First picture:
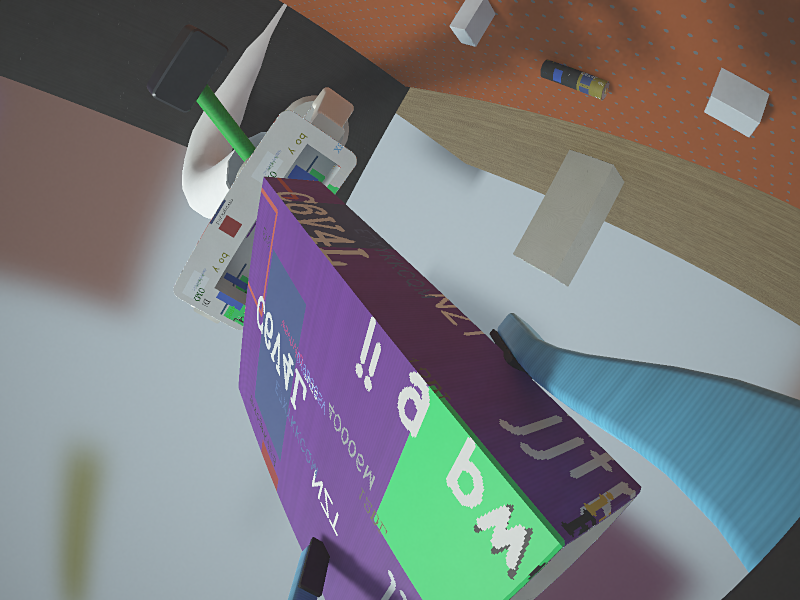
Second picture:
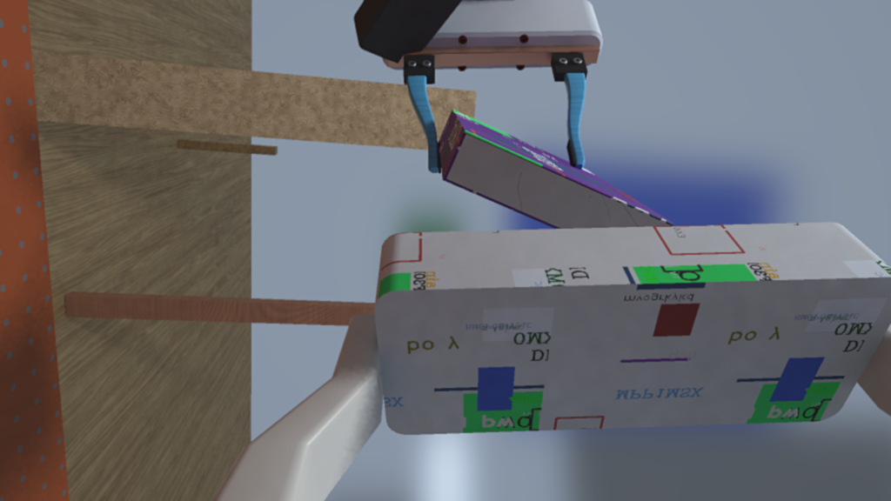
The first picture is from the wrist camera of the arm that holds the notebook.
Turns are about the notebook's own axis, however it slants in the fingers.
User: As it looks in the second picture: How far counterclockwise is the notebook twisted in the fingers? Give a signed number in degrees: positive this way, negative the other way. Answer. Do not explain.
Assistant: -25
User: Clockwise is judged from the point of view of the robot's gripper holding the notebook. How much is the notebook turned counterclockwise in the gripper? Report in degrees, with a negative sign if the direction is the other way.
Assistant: 25
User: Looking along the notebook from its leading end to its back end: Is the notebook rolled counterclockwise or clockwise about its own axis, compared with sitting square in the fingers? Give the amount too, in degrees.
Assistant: clockwise, 25 degrees
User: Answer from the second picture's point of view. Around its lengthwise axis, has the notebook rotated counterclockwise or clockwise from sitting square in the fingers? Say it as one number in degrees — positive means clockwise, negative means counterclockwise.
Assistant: 25
